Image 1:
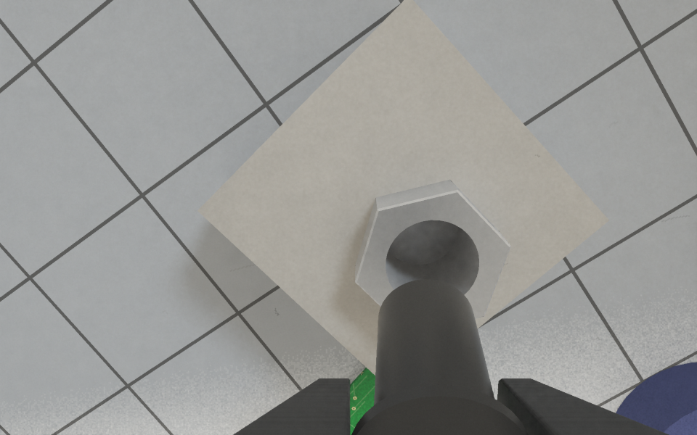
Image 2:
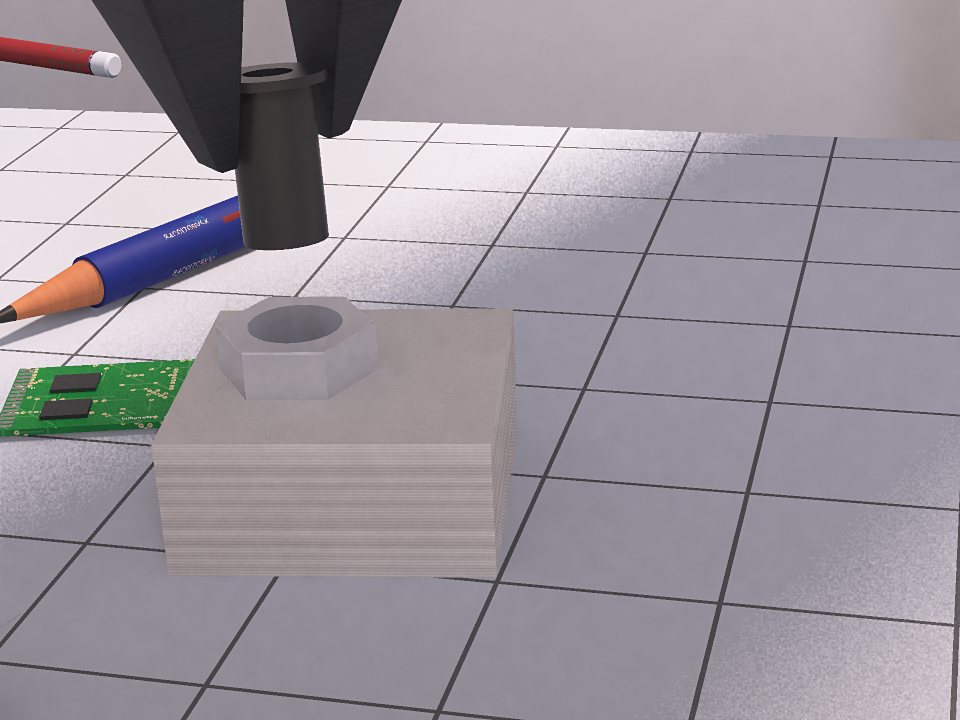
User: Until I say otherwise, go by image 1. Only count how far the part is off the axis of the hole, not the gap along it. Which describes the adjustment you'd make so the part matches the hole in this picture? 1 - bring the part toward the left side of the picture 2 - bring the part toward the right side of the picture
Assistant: 2
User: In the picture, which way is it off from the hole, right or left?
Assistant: left
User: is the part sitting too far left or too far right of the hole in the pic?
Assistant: too far left
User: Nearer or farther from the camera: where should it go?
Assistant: nearer
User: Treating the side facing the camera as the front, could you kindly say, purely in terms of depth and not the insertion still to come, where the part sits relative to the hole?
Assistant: Behind it
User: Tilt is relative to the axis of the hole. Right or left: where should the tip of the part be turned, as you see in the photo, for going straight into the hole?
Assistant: left
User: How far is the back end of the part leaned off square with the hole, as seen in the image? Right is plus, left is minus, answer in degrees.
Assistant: -5°
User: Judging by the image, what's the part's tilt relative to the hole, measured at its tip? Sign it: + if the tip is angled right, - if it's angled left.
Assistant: 5°
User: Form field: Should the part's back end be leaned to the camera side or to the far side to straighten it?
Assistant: The back end should be leaned 5° to the camera side.
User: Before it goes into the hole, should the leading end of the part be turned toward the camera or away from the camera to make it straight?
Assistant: away
